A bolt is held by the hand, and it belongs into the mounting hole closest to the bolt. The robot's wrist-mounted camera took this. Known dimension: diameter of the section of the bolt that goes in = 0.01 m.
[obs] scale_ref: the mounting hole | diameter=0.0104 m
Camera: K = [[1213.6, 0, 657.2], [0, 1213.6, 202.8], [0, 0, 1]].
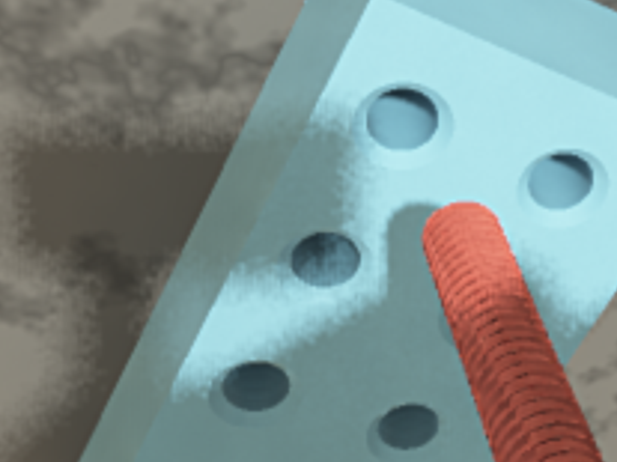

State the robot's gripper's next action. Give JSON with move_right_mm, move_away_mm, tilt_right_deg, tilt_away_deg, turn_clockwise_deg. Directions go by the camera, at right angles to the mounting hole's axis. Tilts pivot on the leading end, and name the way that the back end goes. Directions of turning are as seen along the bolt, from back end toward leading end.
{"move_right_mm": -4.9, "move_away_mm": 1.1, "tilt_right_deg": -5, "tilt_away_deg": 1, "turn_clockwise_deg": 0}

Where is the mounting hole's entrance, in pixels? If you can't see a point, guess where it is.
(403, 126)

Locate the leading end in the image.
(460, 232)

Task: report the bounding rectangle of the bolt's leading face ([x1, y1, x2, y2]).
[421, 199, 498, 265]

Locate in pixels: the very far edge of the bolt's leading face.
(465, 264)

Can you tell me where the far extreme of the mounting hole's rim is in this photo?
(409, 157)

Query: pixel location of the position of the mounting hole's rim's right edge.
(439, 121)

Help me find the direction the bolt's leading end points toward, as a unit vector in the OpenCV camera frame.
[-0.33, -0.51, 0.79]

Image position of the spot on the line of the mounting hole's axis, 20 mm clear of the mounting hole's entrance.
(415, 201)

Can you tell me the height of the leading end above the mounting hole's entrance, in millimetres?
30.3

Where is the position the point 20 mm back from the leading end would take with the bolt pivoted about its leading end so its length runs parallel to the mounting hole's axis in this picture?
(481, 334)

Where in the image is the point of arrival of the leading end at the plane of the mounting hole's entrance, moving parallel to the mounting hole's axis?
(436, 114)
